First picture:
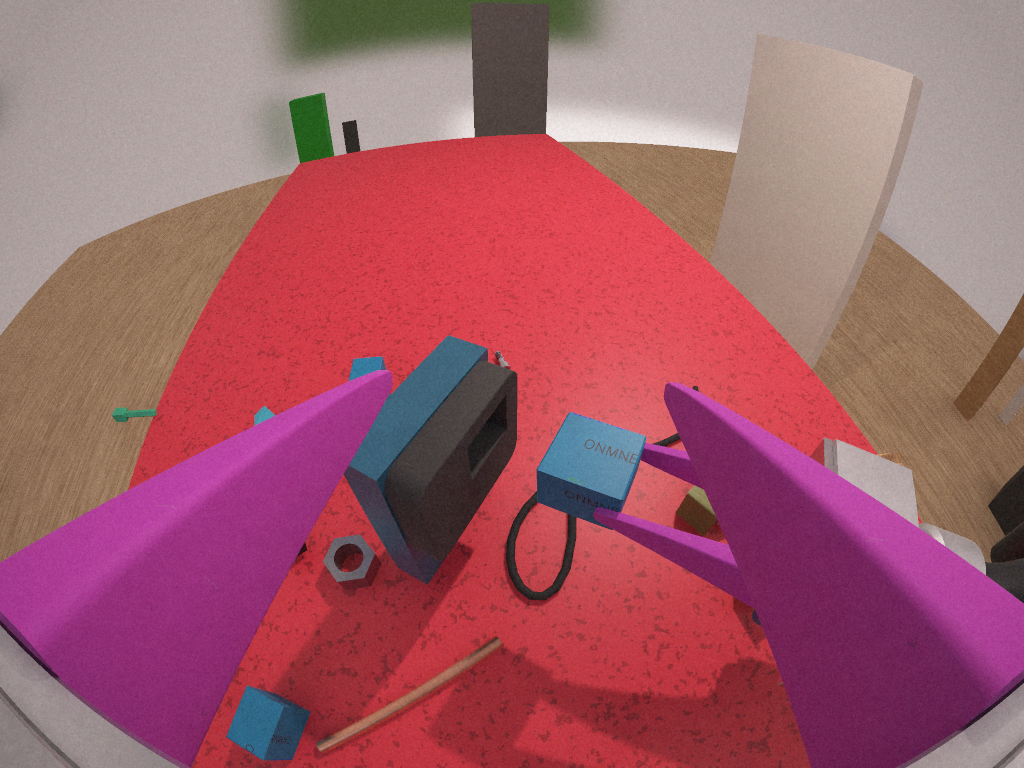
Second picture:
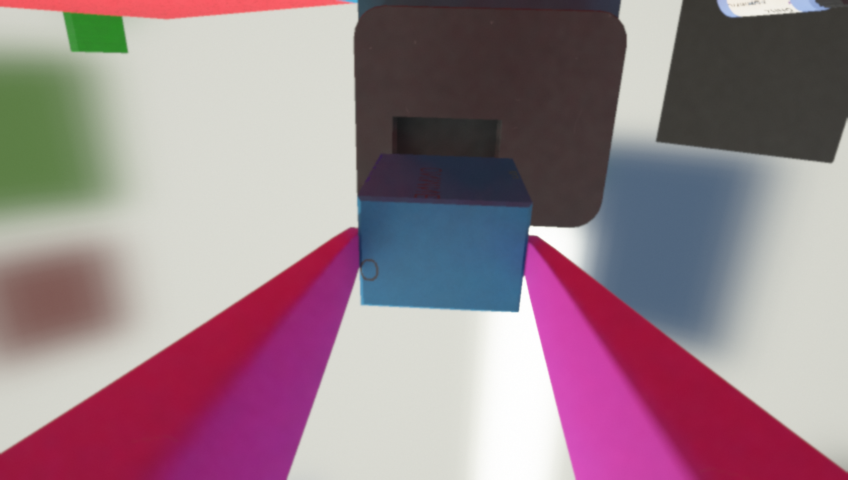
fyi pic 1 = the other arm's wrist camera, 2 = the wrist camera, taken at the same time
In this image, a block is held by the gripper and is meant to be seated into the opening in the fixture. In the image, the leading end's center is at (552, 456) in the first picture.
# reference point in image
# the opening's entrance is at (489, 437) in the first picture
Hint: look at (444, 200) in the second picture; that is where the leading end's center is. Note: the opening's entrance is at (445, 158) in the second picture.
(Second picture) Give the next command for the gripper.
Swing the block's rear end 4 degrees toward the top of the picture, pivoting on its leading end. Move the block 5.8 mm toward the top of the picture. Then slide it straight in.
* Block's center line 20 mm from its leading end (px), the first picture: (592, 470)
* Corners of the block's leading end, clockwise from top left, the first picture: (567, 413), (565, 446), (537, 499), (536, 469)
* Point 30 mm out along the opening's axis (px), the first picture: (543, 459)
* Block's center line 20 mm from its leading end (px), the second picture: (443, 226)
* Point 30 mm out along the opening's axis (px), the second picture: (444, 177)
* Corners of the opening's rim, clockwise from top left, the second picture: (392, 116), (502, 119), (495, 198), (391, 194)
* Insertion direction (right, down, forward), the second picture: [0.05, -0.34, 0.94]
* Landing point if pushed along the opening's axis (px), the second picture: (445, 174)
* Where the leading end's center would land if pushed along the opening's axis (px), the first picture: (488, 430)
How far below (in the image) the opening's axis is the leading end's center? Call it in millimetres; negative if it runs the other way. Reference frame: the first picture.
-3.0
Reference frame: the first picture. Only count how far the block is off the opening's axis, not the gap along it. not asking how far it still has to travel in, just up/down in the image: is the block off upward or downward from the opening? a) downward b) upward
b
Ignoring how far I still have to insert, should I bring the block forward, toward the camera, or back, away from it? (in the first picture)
I should bring it back.
